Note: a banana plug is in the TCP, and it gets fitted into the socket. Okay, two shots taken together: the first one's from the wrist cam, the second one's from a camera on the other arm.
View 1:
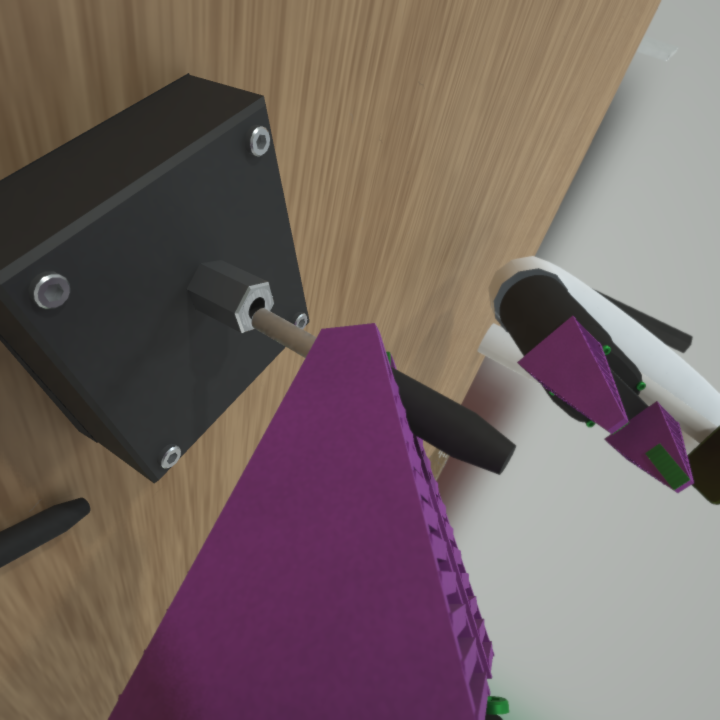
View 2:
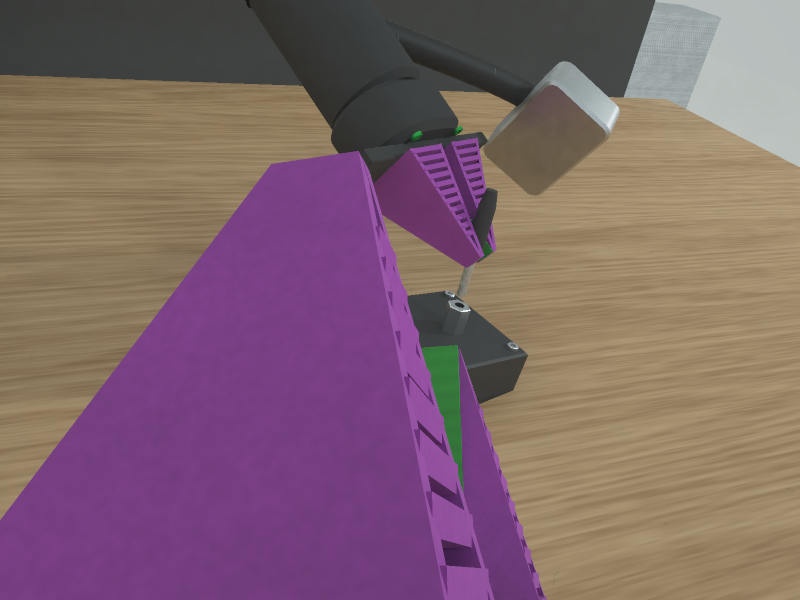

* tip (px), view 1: [257, 317]
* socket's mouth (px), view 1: [256, 308]
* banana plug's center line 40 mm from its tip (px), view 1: [453, 428]
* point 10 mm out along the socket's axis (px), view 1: [299, 329]
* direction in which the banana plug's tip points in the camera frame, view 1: [-0.80, -0.44, 0.41]
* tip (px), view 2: [460, 296]
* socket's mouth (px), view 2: [459, 305]
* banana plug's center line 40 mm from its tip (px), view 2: [486, 210]
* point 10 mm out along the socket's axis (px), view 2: [466, 285]
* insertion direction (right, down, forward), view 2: [-0.25, 0.85, 0.47]
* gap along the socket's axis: 2.9 mm
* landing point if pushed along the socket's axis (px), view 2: [458, 301]
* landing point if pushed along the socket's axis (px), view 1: [245, 311]
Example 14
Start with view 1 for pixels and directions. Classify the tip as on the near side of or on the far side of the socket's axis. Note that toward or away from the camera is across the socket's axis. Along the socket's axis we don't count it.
near side
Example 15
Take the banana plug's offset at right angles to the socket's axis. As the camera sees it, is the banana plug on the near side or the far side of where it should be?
the near side
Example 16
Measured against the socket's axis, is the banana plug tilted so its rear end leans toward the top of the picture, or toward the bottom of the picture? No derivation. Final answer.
down
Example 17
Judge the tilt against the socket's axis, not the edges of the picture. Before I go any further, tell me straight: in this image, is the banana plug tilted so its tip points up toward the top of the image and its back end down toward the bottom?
Yes
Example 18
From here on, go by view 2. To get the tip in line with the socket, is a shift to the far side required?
no
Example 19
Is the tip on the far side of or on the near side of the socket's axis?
far side
